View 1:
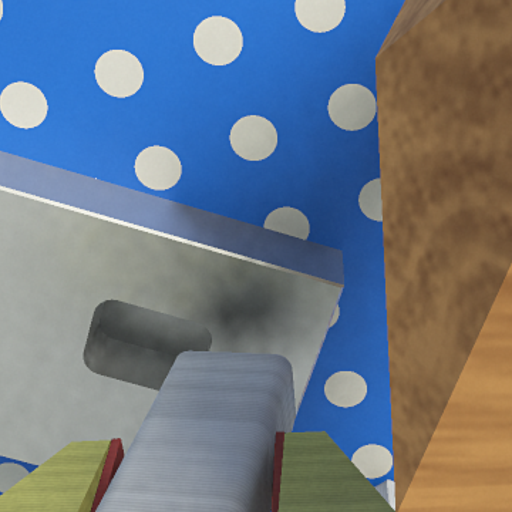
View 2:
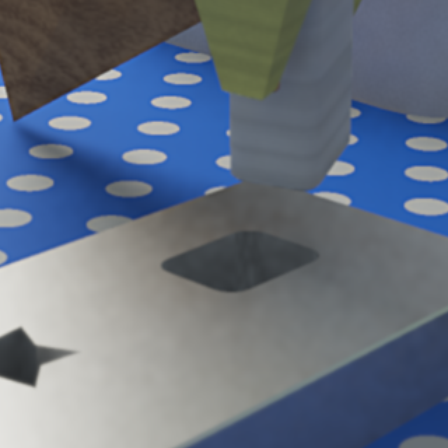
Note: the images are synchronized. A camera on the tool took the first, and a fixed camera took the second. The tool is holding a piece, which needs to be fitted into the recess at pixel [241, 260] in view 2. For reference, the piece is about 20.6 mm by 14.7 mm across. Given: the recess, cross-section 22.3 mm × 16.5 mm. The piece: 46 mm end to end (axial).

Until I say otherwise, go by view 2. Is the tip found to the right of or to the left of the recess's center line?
right
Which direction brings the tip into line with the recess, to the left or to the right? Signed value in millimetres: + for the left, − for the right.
7.3
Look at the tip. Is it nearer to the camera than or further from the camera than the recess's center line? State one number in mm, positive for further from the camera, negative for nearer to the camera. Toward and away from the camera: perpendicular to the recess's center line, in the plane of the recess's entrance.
16.1
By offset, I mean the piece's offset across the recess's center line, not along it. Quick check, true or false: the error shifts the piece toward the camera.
False
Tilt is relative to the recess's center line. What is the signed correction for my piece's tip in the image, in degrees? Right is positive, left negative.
-2°
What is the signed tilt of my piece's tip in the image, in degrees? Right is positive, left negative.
2°
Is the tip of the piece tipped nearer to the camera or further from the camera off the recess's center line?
further
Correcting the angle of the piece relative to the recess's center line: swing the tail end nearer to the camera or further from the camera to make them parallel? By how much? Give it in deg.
further, 8°
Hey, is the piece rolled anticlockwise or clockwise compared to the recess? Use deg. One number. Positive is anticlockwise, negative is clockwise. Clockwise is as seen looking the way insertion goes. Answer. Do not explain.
21
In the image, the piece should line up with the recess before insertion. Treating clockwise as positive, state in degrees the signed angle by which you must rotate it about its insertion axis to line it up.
+21°
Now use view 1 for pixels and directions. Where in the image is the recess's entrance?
[147, 348]
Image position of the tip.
[236, 386]
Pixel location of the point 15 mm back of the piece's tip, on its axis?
[214, 443]
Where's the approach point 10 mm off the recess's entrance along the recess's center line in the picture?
[136, 379]
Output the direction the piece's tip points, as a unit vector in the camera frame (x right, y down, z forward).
[0.16, -0.36, 0.92]
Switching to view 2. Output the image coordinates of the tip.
[291, 159]
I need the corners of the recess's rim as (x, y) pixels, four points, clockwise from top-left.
[150, 265], [248, 227], [329, 254], [232, 296]
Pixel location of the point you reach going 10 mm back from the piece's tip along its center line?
[291, 102]
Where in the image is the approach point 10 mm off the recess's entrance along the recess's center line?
[242, 198]
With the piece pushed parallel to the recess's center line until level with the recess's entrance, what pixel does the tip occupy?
[288, 223]
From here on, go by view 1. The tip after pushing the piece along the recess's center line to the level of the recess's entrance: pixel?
[241, 352]
